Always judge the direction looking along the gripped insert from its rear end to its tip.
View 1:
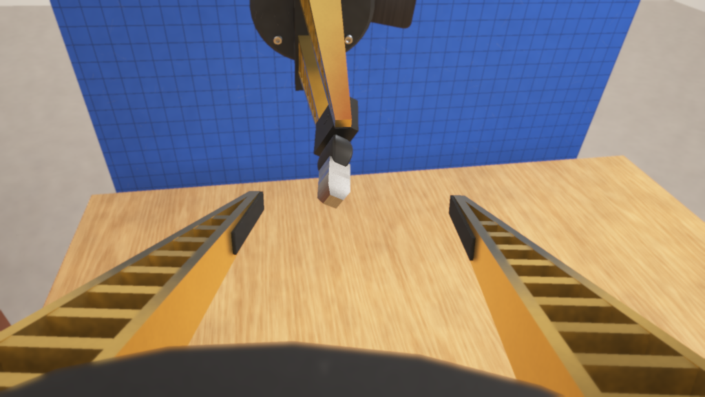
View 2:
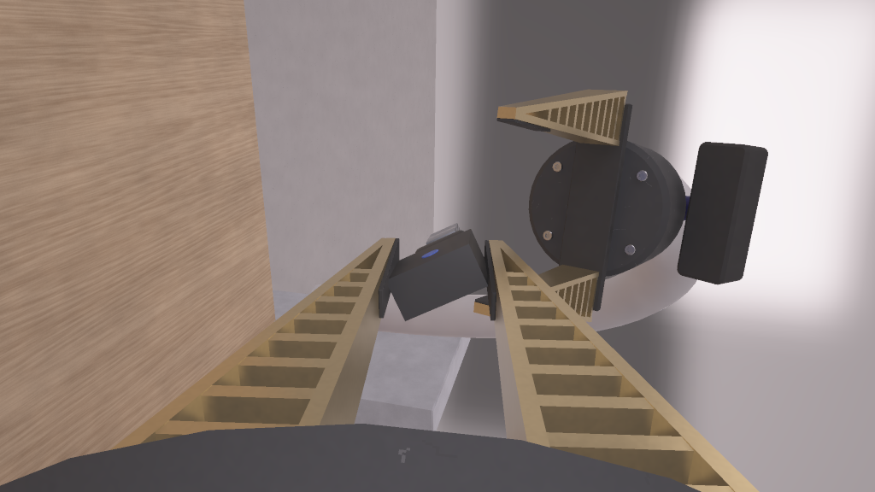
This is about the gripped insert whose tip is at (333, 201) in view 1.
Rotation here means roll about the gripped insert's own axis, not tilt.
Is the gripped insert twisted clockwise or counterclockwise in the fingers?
counterclockwise

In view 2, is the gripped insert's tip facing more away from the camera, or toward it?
away

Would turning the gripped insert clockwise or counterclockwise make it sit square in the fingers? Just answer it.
clockwise
